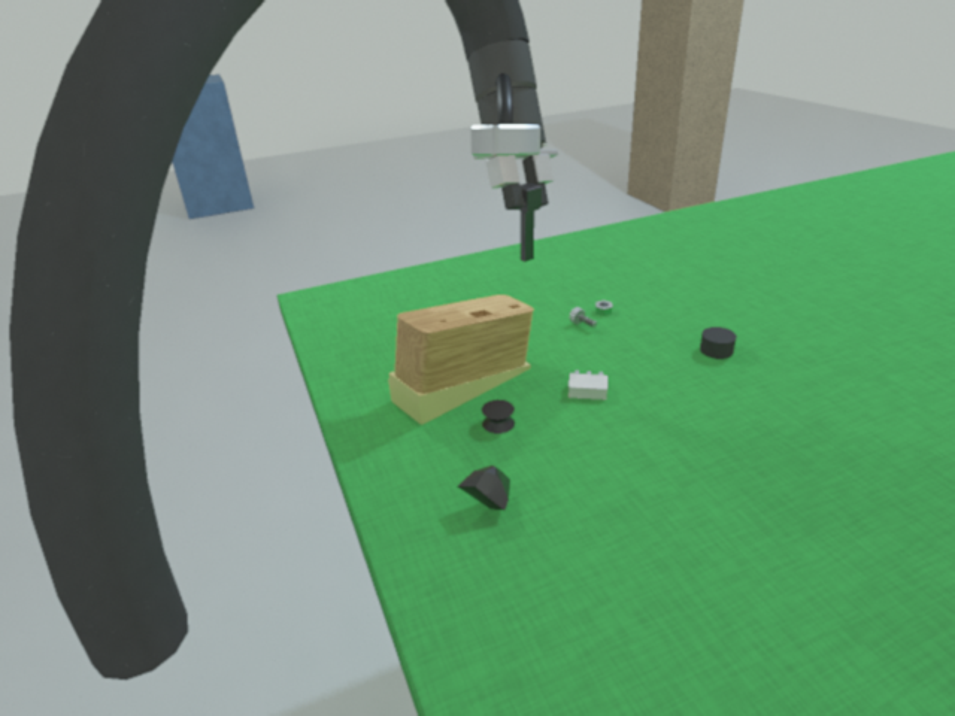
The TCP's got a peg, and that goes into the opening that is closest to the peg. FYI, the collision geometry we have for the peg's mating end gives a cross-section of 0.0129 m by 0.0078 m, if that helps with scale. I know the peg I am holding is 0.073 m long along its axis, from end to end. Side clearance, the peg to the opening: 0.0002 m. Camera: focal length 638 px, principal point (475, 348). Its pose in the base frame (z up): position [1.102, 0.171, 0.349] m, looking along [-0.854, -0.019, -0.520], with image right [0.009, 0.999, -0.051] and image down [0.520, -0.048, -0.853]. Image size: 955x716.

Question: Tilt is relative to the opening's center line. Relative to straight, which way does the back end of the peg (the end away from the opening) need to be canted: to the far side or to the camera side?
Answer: Far side
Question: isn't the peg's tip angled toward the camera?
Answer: no
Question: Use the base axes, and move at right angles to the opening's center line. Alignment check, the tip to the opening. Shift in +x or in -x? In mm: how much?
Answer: Hard to tell from this view: probably between 11 mm -x and 7 mm +x. A closer look or another angle would help.
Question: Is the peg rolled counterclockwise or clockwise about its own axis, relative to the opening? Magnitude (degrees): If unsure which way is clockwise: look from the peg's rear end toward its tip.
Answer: Can't tell exactly from this view: probably between 42° clockwise and 11° counterclockwise. I'd look again from closer, or from another side.
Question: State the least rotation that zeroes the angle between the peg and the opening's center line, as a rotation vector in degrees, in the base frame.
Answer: [-8, -6, 0]
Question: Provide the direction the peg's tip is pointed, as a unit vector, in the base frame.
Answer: [0.02, -0.02, -1.00]
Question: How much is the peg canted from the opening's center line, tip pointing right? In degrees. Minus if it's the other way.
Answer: 7
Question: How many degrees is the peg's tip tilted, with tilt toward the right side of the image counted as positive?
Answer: 7°
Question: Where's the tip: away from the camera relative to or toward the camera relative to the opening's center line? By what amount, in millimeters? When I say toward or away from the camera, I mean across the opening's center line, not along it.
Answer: Can't tell exactly from this view: somewhere between 21 mm toward and 2 mm toward. A closer look or another angle would help.
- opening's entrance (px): (514, 306)
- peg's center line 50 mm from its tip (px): (527, 210)
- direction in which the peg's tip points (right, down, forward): [0.03, 0.87, 0.50]
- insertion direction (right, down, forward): [-0.10, 0.91, 0.41]
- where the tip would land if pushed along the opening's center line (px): (520, 308)
